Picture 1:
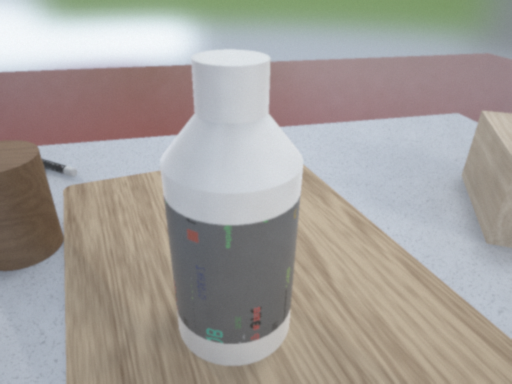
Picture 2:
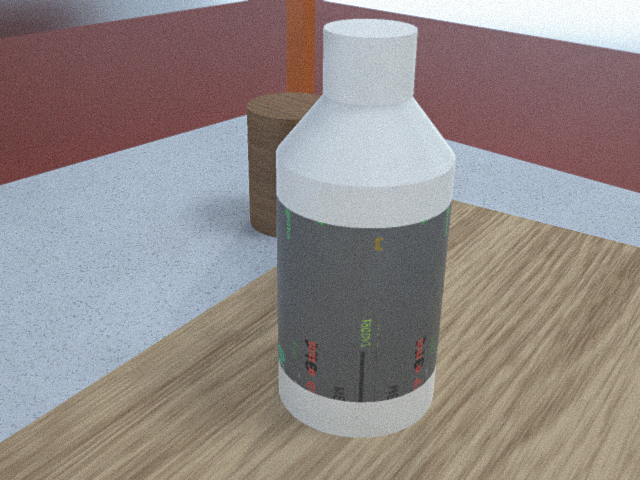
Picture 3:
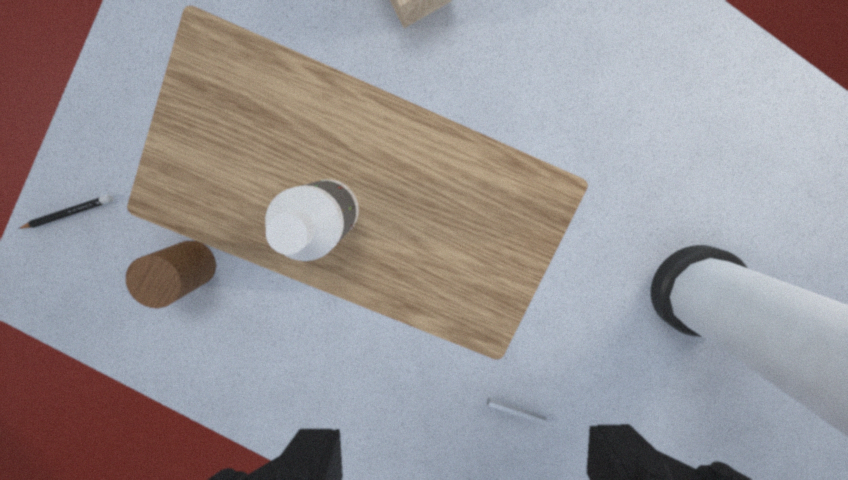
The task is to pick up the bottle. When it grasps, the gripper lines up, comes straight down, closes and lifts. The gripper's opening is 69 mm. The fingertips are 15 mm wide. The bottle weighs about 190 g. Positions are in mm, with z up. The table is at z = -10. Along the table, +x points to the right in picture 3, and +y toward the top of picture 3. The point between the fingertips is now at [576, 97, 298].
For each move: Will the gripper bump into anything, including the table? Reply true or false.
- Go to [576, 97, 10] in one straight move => false
